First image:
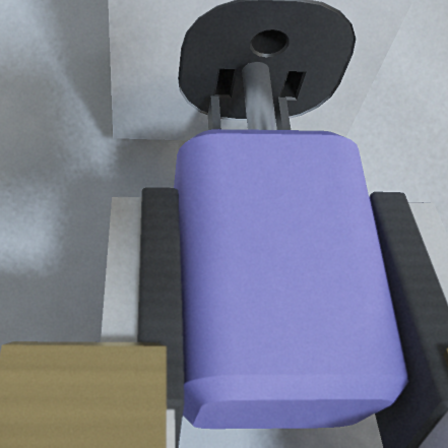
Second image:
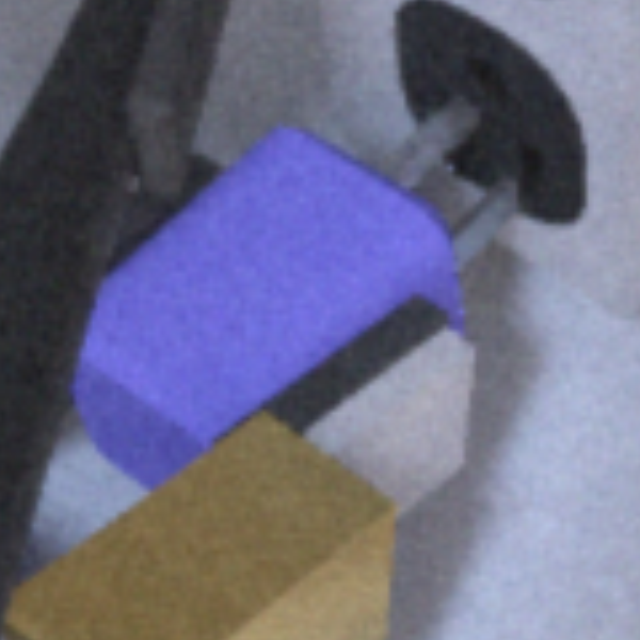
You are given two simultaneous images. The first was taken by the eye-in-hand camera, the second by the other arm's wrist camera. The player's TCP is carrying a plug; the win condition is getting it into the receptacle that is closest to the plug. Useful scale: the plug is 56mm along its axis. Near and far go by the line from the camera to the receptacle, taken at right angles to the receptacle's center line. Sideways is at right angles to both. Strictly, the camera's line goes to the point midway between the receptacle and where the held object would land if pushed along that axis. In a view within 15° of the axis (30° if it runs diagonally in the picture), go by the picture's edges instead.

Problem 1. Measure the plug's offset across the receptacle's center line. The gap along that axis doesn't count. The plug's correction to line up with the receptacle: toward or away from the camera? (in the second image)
Toward
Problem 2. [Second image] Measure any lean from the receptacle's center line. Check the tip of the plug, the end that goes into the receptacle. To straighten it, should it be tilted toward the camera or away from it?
Away from it
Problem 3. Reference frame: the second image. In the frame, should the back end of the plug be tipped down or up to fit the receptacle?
up
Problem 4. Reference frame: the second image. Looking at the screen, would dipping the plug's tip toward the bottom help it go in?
Yes
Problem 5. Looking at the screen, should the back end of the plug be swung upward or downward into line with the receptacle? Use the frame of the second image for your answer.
upward
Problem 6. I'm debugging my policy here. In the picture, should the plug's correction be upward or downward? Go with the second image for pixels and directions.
Upward
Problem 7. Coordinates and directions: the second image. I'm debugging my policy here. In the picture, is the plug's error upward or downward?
Downward
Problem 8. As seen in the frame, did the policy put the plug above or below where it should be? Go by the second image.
Below
